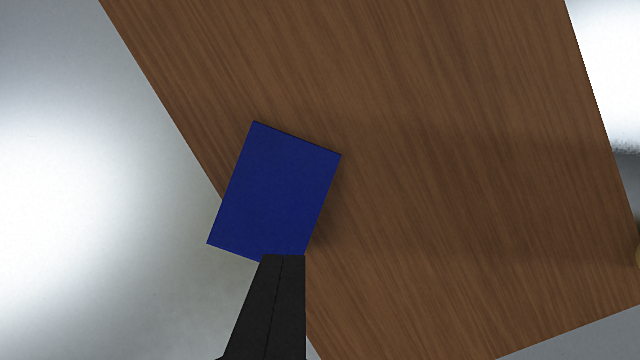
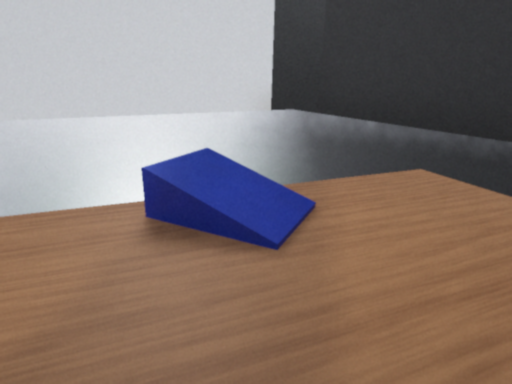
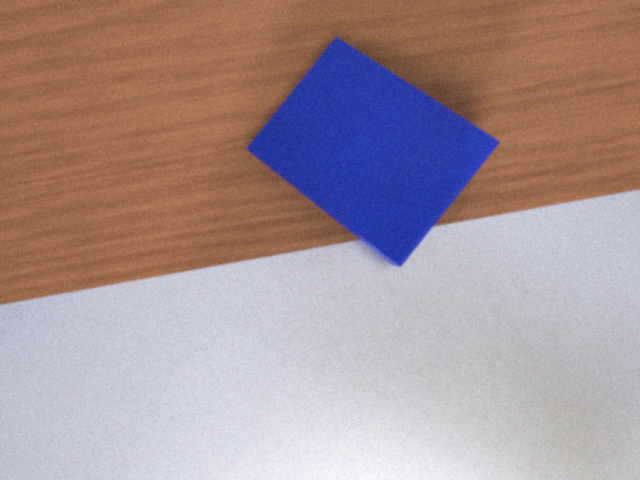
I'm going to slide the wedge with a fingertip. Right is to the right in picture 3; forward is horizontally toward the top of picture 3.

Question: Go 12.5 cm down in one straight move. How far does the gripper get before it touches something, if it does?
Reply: All the way
